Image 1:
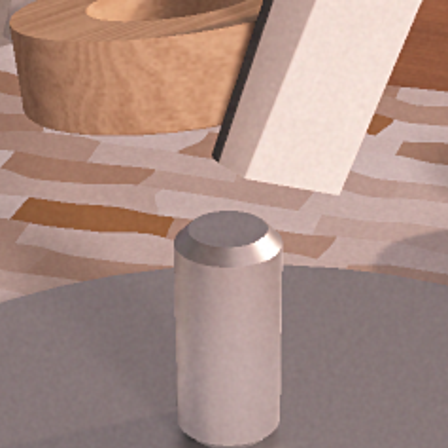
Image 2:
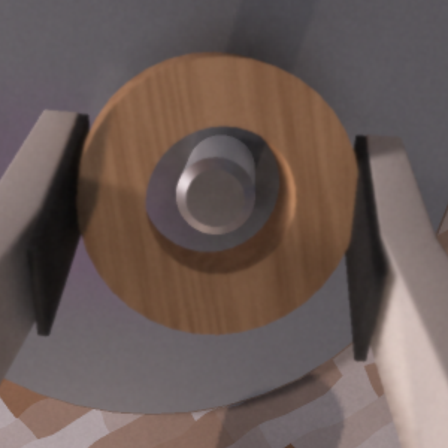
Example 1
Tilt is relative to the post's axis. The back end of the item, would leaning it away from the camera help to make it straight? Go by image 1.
No
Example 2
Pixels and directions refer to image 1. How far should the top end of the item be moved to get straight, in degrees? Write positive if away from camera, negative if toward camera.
-9°
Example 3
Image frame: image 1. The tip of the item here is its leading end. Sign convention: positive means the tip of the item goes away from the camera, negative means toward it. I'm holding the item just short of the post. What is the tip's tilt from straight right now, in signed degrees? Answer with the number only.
-9
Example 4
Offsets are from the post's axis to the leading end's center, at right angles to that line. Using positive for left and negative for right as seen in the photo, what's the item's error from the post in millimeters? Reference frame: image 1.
+5.8 mm
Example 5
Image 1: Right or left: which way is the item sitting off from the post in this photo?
left
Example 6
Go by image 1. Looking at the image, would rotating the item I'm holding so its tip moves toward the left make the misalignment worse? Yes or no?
No
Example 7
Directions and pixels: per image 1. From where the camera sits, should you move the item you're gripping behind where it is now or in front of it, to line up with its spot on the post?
Behind
